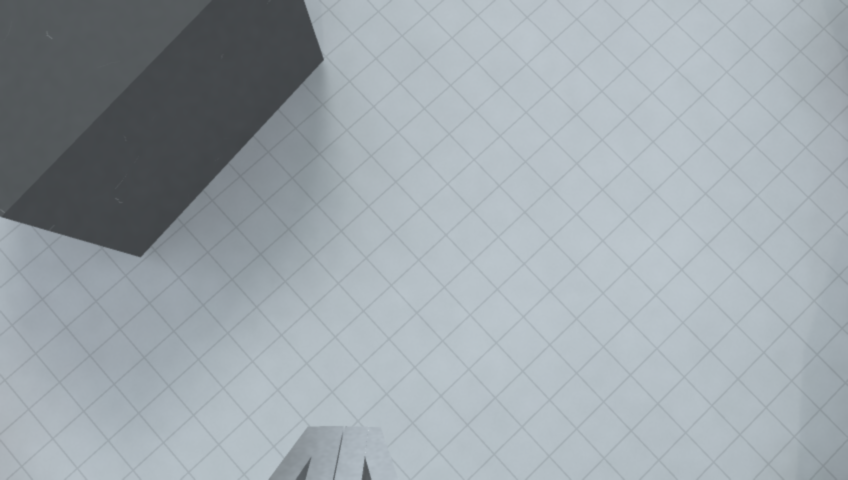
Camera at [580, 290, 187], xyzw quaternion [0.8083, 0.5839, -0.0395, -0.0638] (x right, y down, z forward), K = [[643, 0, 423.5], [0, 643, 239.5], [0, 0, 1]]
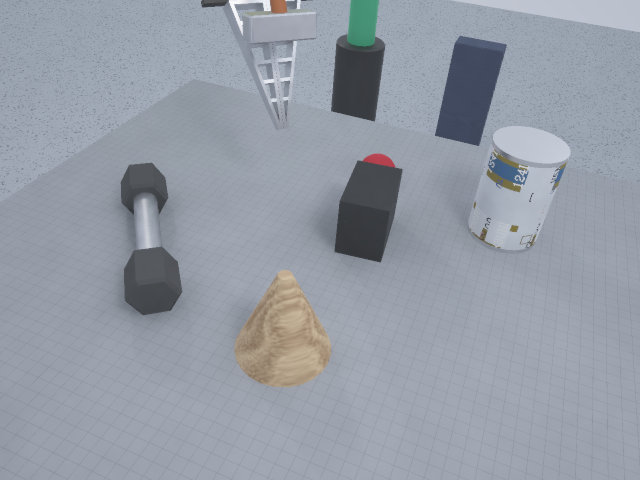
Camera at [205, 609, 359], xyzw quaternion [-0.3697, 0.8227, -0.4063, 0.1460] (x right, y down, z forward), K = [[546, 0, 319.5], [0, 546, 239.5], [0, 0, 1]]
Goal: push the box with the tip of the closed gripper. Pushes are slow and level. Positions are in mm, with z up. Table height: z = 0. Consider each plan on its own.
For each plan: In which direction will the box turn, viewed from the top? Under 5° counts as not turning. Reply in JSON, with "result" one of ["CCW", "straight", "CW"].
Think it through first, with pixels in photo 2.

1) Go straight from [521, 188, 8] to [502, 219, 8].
Center of mass: [369, 210]
Path: [379, 197] to [373, 215]
Looking along the push, its line passes 3 mm left of the center of mass.
That leaves almost no lever to turn it.
Answer: {"result": "straight"}

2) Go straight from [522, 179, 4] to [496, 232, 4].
Center of mass: [369, 210]
Path: [383, 197] to [369, 225]
The line of the push goes through the center of mass.
That leaves almost no lever to turn it.
Answer: {"result": "straight"}

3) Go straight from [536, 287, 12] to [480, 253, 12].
Center of mass: [369, 210]
Path: [307, 221] to [367, 234]
Looking along the push, its line passes 14 mm right of the center of mass.
Pushing on the right turns it counterclockwise.
Answer: {"result": "CCW"}

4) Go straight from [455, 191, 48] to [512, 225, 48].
Center of mass: [369, 210]
Path: [430, 195] to [367, 182]
Looking along the push, its line passes 26 mm right of the center of mass.
Pushing on the right turns it counterclockwise.
Answer: {"result": "CCW"}

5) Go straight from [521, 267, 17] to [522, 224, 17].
Center of mass: [369, 210]
Path: [330, 216] to [358, 201]
Looking along the push, its line passes 30 mm left of the center of mass.
Pushing on the left turns it clockwise.
Answer: {"result": "CW"}

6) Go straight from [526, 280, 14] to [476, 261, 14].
Center of mass: [369, 210]
Path: [318, 221] to [365, 237]
Looking along the push, its line passes 22 mm right of the center of mass.
Pushing on the right turns it counterclockwise.
Answer: {"result": "CCW"}
